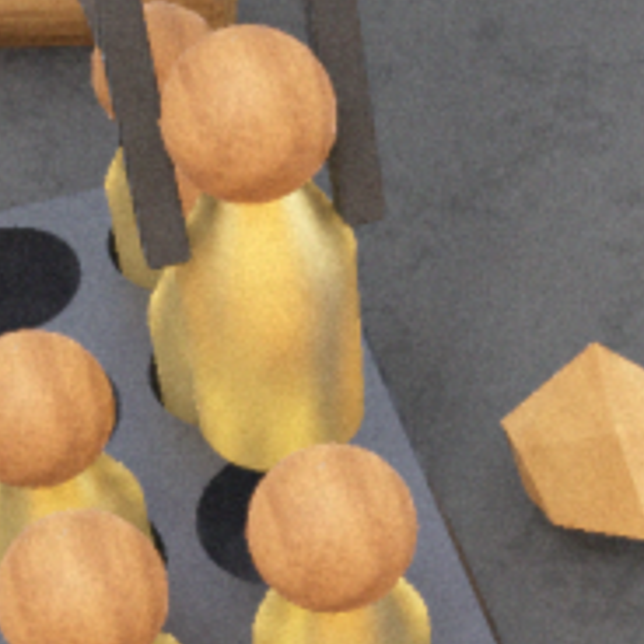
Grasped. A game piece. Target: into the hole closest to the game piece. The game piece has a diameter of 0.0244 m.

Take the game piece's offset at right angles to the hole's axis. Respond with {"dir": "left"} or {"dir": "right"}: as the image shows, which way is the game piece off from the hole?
{"dir": "right"}

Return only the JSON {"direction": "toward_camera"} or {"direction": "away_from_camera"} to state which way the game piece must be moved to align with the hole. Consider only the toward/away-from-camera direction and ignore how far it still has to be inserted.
{"direction": "toward_camera"}
